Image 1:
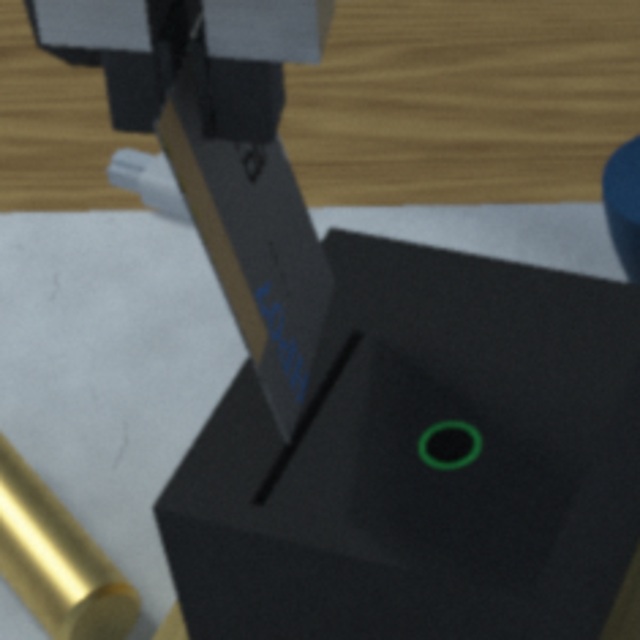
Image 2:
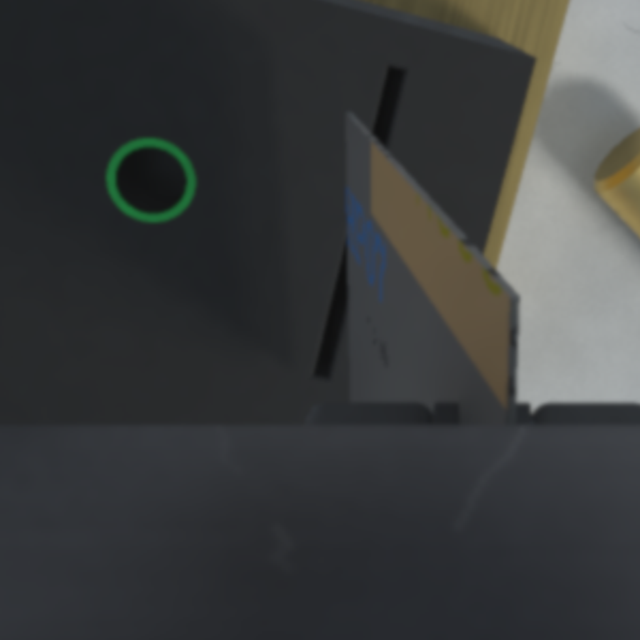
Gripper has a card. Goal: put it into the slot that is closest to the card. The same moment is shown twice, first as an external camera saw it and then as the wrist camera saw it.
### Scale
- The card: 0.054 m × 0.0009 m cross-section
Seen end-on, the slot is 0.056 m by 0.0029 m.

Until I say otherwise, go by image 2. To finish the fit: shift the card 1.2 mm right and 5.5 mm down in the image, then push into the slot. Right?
Not yet. That move goes the wrong way. Tilt the card's back end 10 degrees left and 3 degrees up in the image, pivoting on its leading end. Turn it 14 degrees clockwise, as seen from its back end. Shift the card 1.2 mm right and 5.5 mm up in the image. Then push it straight in.
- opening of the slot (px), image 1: (310, 414)
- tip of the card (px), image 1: (311, 359)
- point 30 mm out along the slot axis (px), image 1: (290, 318)
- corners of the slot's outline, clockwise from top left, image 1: (353, 330), (364, 332), (263, 505), (251, 502)
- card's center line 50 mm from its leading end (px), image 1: (242, 185)
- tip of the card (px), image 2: (350, 278)
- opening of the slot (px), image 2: (357, 227)
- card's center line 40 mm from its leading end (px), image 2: (401, 376)
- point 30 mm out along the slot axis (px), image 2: (356, 275)
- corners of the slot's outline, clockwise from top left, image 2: (388, 65), (405, 70), (328, 379), (312, 376)
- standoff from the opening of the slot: 12.1 mm
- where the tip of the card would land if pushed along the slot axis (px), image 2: (351, 258)
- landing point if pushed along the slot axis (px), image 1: (319, 396)

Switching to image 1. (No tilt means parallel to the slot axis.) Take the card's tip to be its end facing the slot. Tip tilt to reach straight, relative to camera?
6° away from the camera.
